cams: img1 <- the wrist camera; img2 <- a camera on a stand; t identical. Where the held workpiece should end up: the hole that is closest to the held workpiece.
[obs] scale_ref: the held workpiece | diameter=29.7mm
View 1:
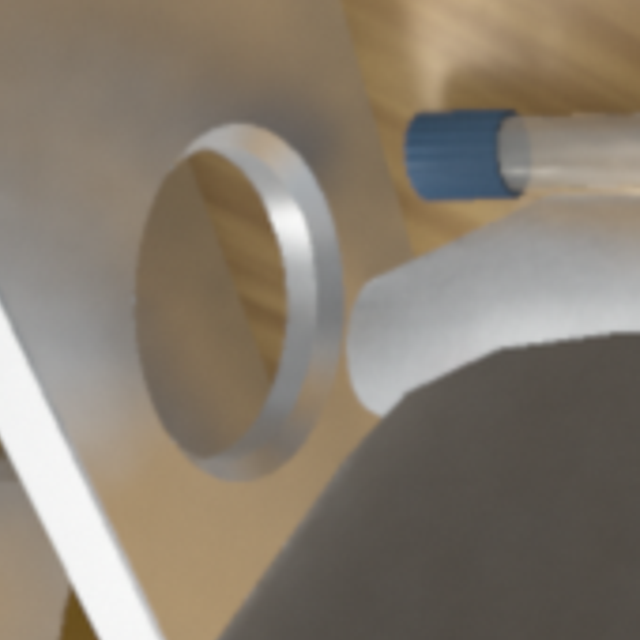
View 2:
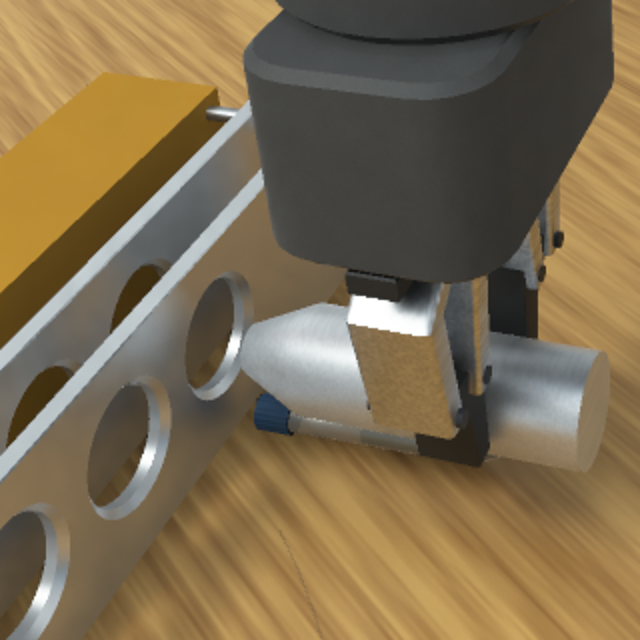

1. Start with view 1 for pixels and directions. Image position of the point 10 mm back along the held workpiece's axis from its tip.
(482, 344)

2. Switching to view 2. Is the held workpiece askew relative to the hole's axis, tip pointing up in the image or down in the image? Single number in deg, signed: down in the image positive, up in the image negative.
0

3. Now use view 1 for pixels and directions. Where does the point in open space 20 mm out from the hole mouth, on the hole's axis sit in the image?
(454, 303)

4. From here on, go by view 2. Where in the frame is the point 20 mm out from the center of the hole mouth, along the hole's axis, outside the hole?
(286, 347)

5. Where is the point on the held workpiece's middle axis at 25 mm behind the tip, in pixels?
(337, 363)

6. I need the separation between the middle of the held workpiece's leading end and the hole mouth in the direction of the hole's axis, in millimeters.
12.4 mm

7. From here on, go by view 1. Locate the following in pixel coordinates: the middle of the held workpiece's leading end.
(382, 345)

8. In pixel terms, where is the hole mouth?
(252, 303)

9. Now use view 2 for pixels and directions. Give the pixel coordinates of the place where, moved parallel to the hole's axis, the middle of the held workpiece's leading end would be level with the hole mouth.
(212, 340)

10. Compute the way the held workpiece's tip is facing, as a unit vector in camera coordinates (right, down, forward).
[-0.95, -0.10, 0.30]

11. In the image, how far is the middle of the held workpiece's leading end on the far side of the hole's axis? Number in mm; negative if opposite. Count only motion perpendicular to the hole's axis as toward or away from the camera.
-3.9

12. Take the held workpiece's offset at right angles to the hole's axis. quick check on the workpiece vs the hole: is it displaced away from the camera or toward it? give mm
toward the camera, 3.9 mm

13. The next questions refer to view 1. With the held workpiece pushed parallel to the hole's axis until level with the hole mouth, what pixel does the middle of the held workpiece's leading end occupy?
(257, 345)

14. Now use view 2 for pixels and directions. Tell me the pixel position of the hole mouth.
(220, 335)

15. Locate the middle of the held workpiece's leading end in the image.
(252, 348)

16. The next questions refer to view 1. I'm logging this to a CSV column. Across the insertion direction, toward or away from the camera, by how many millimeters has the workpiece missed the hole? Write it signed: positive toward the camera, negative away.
-1.0
